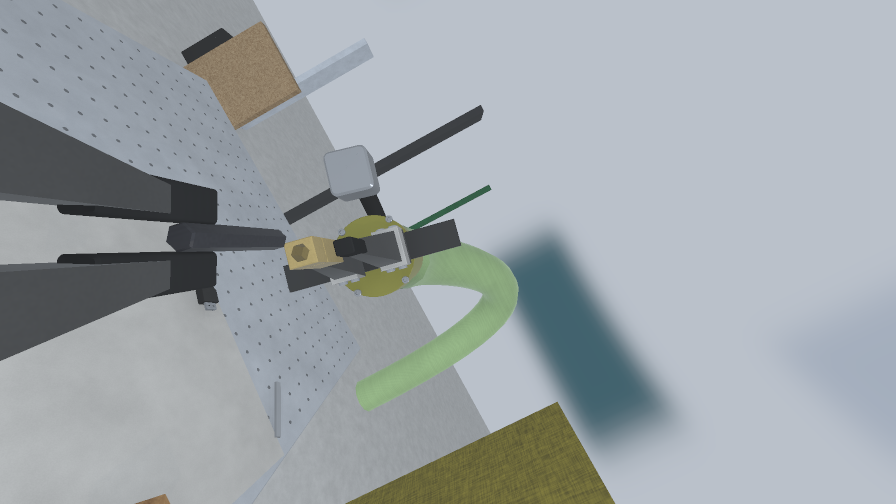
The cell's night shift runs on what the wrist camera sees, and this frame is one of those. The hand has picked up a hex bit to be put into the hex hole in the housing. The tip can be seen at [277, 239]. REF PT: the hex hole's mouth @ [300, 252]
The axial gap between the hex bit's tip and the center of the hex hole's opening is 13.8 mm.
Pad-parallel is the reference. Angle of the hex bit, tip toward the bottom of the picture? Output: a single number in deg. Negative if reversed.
0
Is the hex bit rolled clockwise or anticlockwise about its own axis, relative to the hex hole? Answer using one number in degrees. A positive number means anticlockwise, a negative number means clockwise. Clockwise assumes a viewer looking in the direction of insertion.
+1
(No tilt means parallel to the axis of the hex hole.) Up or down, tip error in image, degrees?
Up 3°
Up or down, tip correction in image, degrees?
Down 3°
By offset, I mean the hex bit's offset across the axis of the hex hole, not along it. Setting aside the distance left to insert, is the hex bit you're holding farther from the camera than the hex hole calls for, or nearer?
Farther
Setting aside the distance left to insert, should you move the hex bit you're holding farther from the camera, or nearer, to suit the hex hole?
Nearer
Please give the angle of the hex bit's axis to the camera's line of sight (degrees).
29
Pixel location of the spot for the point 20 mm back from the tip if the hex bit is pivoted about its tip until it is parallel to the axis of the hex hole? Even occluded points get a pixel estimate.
[235, 234]
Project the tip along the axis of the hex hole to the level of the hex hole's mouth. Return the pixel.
[298, 242]
